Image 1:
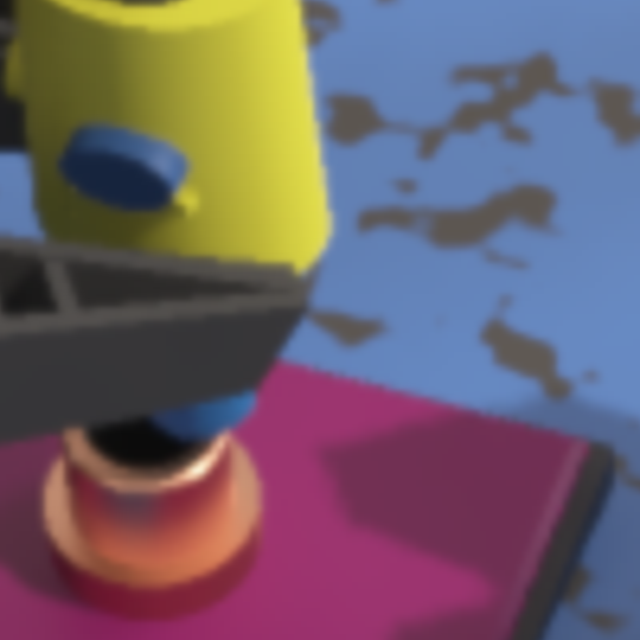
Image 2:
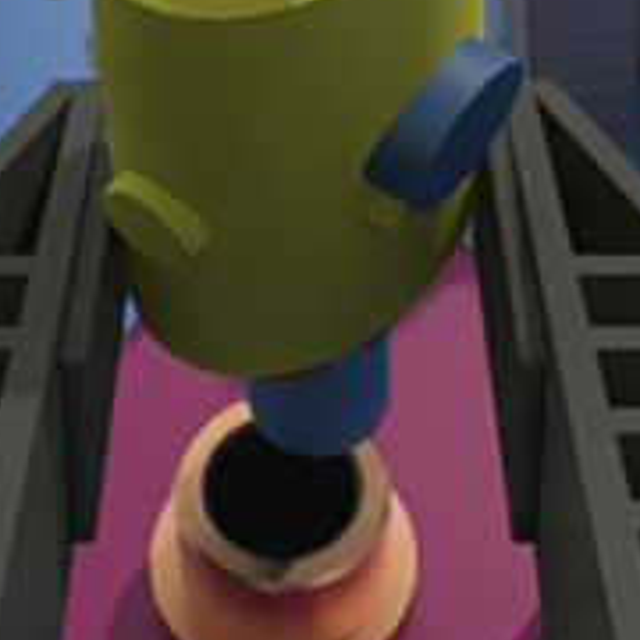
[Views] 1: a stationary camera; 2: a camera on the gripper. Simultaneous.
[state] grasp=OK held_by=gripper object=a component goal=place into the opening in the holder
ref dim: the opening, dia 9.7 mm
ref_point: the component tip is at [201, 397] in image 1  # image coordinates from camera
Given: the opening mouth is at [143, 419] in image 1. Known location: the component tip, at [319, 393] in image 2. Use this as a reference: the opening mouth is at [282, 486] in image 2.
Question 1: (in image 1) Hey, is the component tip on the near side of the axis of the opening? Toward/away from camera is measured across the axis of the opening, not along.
yes
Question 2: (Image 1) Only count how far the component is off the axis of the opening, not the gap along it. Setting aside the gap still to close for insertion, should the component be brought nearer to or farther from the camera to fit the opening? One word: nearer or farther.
farther
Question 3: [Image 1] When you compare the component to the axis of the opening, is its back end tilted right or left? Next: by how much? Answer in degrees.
left, 1°
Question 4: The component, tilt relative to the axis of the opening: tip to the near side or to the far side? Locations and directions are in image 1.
near side
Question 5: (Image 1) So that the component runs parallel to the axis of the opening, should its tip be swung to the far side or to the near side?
far side
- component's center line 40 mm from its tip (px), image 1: [164, 69]
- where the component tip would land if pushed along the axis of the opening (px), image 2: [319, 423]
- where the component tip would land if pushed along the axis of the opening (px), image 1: [204, 427]
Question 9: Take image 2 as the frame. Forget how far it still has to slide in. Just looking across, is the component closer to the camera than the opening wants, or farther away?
farther away
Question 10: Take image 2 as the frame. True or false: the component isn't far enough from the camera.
False
